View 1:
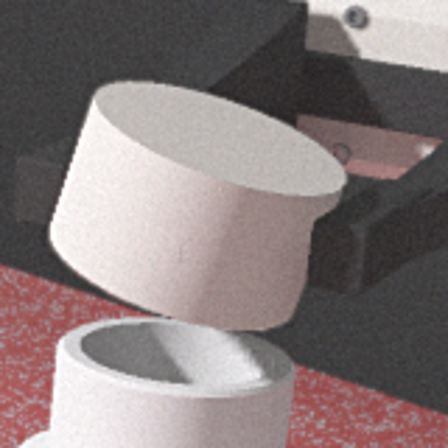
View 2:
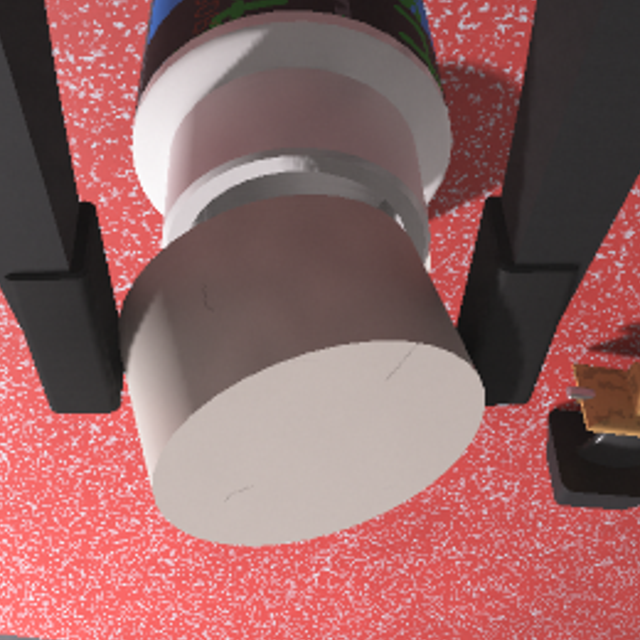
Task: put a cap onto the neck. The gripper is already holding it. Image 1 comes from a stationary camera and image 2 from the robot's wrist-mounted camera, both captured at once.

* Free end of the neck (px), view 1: (176, 352)
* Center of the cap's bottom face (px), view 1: (171, 268)
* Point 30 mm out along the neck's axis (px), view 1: (194, 186)
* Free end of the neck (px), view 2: (296, 253)
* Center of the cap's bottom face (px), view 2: (271, 311)
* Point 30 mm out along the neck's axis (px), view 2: (303, 413)
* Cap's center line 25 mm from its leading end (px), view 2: (322, 452)
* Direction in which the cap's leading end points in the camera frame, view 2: [-0.27, -0.74, 0.61]
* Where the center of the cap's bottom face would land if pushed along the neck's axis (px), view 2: (270, 241)
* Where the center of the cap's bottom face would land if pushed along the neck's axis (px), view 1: (163, 343)
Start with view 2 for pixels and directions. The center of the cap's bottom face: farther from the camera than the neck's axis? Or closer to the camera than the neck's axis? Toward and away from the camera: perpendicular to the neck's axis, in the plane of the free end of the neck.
Closer
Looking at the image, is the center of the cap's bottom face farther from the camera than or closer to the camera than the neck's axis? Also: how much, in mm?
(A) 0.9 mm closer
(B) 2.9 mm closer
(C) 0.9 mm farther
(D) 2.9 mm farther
B
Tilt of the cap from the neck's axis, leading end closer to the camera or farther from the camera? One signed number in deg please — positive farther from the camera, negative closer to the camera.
0
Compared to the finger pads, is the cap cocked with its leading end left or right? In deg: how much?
Left, 14°
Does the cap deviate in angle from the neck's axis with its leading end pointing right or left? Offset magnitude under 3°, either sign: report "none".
Left
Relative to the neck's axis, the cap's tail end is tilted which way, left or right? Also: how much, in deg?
Right, 14°
